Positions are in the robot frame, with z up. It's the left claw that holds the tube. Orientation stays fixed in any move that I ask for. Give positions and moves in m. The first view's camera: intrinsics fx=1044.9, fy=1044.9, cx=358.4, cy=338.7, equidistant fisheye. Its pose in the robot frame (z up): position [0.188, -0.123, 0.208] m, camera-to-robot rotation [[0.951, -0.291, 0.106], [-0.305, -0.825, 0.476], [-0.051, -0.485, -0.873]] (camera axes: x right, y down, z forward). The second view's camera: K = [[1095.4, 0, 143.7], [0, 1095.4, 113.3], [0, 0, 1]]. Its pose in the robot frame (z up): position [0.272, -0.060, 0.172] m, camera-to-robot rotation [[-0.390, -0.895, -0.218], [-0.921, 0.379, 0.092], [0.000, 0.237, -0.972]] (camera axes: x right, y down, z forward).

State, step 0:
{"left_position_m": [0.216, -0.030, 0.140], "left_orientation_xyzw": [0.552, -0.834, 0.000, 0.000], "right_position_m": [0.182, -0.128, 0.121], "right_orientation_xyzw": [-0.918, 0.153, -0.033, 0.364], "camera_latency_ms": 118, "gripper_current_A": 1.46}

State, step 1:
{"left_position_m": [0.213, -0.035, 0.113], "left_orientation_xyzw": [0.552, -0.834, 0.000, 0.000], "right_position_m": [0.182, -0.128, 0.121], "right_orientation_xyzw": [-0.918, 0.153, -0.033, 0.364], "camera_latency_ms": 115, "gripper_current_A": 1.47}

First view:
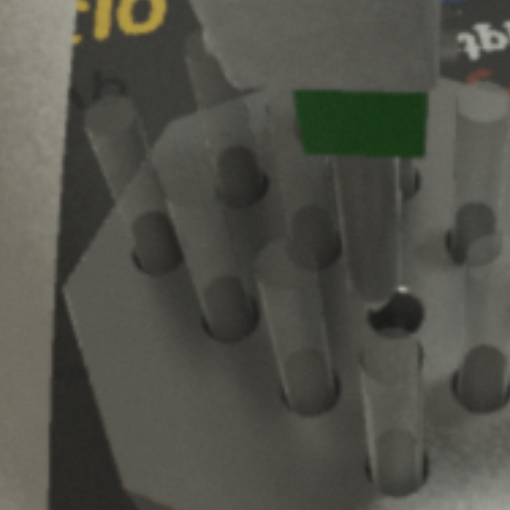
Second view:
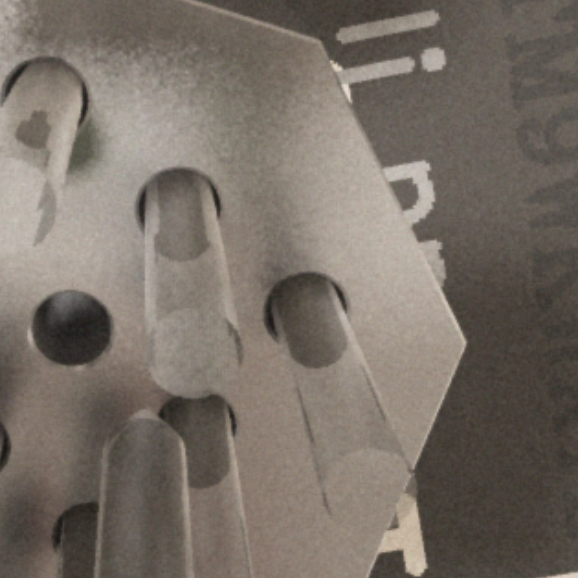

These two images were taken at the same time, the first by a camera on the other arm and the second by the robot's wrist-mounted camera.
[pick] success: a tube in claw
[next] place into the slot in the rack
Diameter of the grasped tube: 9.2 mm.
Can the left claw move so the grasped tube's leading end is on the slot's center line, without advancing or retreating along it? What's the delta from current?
[0.006, 0.008, 0.000]
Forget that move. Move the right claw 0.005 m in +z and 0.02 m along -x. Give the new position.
[0.162, -0.128, 0.126]
